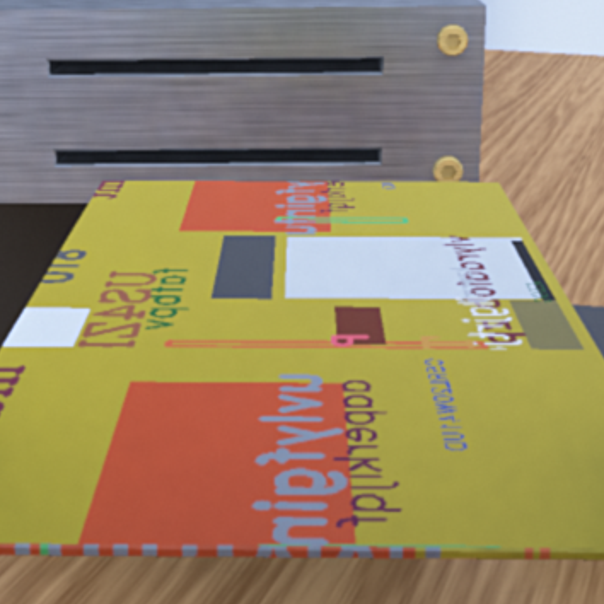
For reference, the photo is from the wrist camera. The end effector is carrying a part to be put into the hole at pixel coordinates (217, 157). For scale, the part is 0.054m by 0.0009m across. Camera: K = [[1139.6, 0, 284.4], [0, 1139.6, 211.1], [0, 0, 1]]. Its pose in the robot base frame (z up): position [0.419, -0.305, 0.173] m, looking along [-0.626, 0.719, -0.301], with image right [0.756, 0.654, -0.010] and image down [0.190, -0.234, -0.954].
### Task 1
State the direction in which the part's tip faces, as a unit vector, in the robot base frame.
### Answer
[-0.64, 0.77, 0.00]
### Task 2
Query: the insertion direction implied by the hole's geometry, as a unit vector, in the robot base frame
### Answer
[-0.65, 0.76, 0.00]
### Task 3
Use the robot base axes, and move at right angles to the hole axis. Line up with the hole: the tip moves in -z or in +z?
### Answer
-z
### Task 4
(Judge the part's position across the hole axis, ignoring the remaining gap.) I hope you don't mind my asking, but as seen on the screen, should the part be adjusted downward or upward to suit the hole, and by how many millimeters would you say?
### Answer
Downward, 6 mm
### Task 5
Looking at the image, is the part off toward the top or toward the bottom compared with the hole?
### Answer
It's off toward the top of the image.
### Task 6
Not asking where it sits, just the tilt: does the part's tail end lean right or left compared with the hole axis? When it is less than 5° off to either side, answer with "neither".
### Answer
neither
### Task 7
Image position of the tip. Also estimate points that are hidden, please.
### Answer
(300, 184)
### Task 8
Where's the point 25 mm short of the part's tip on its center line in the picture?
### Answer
(299, 244)
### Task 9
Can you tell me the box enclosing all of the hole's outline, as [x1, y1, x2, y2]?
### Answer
[55, 149, 380, 164]
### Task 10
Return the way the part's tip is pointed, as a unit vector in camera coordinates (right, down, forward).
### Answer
[0.01, -0.30, 0.95]
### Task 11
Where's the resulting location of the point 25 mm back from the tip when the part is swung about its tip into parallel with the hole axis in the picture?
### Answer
(300, 244)
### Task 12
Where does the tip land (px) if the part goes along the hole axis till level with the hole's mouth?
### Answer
(299, 120)
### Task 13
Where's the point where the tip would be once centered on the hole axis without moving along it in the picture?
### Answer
(198, 228)
